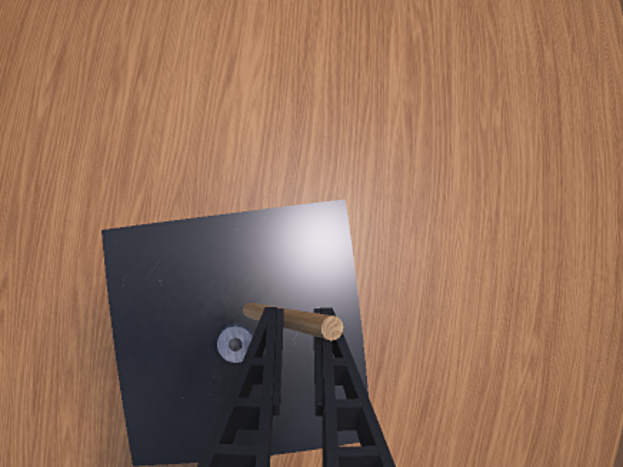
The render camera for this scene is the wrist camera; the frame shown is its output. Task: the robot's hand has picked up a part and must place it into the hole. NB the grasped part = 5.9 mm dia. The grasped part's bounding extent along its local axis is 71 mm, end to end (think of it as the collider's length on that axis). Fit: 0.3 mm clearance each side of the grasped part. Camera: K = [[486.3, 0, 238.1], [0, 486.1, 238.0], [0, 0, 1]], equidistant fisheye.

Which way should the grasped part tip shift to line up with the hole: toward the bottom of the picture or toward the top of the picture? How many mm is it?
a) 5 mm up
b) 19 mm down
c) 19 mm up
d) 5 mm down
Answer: b
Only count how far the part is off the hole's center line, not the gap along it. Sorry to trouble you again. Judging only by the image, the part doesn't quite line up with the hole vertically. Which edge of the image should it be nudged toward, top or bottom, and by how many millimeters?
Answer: Bottom, 19 mm
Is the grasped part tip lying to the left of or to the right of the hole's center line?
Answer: Right
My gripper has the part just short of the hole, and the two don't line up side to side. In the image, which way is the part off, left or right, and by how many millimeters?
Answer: Right, 7 mm
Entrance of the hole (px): (235, 344)
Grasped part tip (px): (250, 310)
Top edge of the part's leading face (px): (250, 302)
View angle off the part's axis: 16°
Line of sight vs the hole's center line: 8°
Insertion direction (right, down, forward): [0.03, 0.09, 1.00]
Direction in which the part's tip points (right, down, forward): [-0.25, 0.08, 0.96]
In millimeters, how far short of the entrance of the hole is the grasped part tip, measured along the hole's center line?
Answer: Unclear from nearly end-on: about 32 to 56 mm. A side view would settle it.
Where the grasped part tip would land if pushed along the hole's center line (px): (251, 304)
